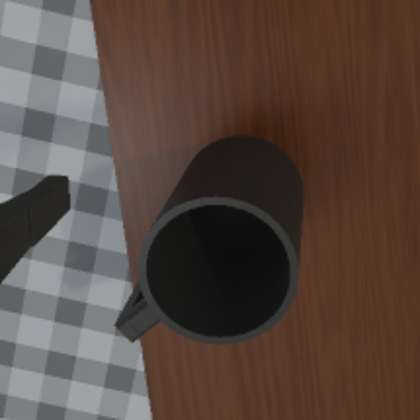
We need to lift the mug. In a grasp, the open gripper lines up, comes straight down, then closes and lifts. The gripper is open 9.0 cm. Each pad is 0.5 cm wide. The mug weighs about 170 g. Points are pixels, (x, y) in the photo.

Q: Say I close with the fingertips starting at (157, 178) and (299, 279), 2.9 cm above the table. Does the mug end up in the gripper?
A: Yes
